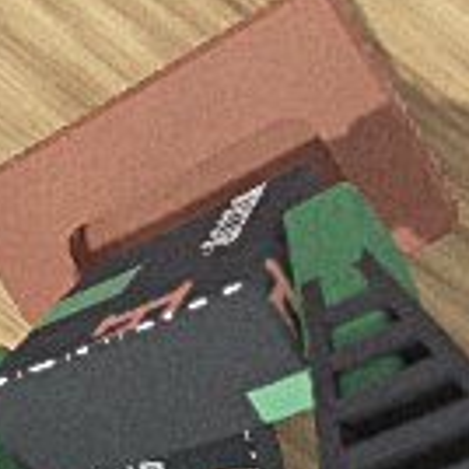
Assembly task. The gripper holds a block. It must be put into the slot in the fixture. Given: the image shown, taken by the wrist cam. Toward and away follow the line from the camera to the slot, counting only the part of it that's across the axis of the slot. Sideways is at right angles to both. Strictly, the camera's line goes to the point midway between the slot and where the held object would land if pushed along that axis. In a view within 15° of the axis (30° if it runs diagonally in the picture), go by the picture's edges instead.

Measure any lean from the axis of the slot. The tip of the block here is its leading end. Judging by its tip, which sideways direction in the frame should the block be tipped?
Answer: Left
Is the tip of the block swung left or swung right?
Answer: It's swung right.
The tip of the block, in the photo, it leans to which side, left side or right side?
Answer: right
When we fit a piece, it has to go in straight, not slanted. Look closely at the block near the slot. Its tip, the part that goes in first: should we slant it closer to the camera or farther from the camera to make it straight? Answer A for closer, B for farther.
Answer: B
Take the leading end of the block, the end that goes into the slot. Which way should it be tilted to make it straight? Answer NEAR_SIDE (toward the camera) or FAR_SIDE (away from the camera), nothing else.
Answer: FAR_SIDE
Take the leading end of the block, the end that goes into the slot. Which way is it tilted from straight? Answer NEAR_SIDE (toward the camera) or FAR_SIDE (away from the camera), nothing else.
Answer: NEAR_SIDE
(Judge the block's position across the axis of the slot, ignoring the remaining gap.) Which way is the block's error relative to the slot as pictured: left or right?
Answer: Right
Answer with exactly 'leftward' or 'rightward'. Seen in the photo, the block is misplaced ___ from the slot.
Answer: rightward
